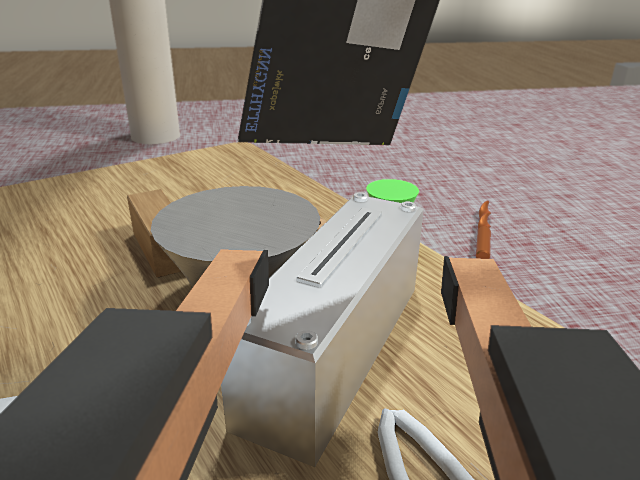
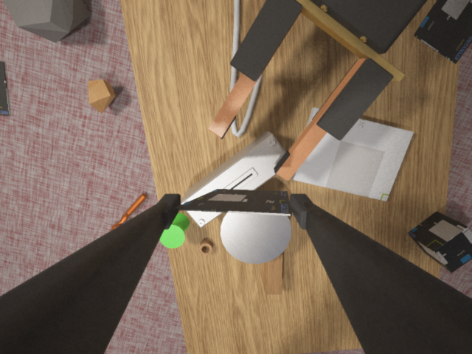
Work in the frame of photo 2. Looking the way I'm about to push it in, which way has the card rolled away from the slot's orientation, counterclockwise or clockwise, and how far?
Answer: Clockwise, 37.0°.
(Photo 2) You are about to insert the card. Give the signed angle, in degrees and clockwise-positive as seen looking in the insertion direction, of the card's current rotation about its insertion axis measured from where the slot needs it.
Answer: +37.0°
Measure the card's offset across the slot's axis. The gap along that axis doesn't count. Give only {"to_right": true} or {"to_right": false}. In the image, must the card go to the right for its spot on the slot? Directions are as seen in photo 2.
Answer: {"to_right": false}
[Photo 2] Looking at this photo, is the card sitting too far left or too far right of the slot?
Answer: It's sitting too far right.
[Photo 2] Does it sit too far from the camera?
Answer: No.
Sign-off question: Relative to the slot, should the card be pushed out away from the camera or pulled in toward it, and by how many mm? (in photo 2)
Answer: Out away from the camera, 14 mm
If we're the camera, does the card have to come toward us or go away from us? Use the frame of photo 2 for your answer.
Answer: away from us
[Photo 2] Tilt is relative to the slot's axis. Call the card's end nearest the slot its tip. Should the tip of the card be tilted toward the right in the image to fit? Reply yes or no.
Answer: no
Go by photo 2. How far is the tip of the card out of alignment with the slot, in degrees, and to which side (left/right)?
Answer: 9.3 degrees, right
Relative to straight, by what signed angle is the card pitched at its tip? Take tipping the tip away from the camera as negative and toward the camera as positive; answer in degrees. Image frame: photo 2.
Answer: -10.9°
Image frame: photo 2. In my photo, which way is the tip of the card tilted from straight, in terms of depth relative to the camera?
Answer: Away from the camera
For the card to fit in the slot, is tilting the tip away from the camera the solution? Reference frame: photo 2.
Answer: No
